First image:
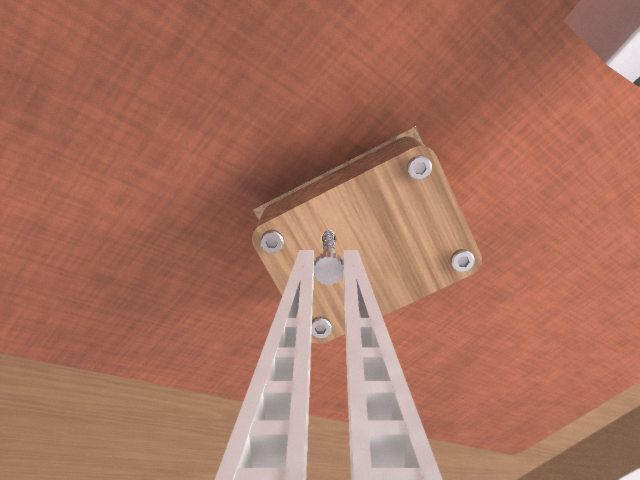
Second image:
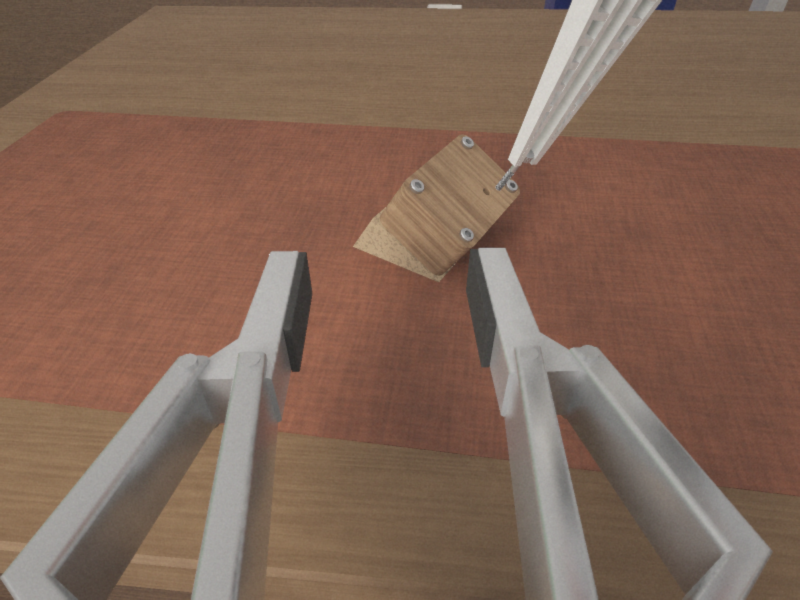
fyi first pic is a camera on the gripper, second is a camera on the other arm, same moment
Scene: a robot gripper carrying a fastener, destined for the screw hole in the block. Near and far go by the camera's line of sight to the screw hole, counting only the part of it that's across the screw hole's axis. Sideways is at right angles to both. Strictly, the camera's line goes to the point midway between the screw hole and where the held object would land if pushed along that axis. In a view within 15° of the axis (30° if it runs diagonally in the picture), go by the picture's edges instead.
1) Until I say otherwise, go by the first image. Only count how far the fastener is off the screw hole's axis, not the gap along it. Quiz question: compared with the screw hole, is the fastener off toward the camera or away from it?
Toward it

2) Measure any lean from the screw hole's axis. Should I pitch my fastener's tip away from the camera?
Yes.

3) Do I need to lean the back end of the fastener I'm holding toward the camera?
Yes.
